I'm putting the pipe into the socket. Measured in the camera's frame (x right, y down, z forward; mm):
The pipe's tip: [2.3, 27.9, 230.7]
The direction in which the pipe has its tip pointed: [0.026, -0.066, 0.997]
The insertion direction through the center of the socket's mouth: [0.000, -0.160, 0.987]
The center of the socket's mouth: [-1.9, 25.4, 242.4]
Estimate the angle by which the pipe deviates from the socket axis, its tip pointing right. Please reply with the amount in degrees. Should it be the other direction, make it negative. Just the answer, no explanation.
2

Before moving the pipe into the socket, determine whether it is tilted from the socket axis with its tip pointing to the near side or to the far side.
far side

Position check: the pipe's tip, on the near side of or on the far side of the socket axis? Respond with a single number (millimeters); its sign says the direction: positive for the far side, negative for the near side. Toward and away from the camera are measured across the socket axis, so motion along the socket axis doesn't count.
0.6

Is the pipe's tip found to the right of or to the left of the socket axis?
right
